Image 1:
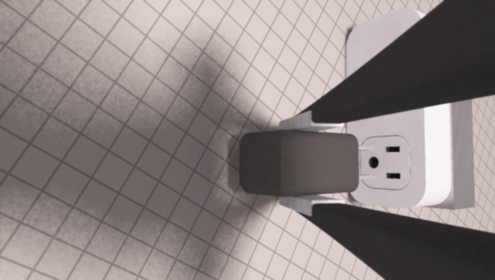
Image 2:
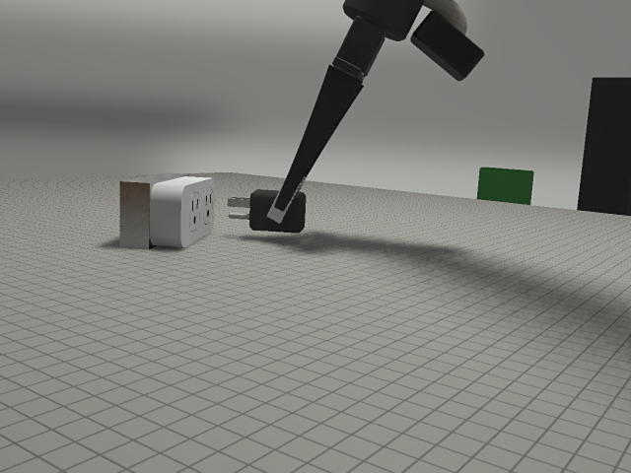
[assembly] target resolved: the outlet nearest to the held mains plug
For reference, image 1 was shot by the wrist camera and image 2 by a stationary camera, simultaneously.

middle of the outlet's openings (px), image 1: (383, 162)
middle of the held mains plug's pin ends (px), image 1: (360, 162)
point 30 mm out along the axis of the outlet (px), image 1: (342, 162)
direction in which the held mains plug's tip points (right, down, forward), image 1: [0.81, 0.03, 0.59]
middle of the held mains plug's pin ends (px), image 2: (229, 208)
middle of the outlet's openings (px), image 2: (208, 206)
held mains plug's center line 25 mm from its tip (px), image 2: (260, 209)
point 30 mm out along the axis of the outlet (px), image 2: (245, 208)
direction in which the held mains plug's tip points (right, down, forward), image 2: [-1.00, -0.06, 0.08]
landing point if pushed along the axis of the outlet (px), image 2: (208, 206)
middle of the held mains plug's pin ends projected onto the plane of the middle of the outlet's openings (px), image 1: (382, 162)
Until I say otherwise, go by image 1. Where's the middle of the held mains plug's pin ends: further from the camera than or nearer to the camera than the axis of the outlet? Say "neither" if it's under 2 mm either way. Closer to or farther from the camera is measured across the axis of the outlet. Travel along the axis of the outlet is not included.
neither
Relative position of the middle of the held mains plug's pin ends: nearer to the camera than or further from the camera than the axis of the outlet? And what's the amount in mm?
1 mm further
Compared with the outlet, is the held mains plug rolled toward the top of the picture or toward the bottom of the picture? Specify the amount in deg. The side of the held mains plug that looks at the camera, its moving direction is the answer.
0 degrees
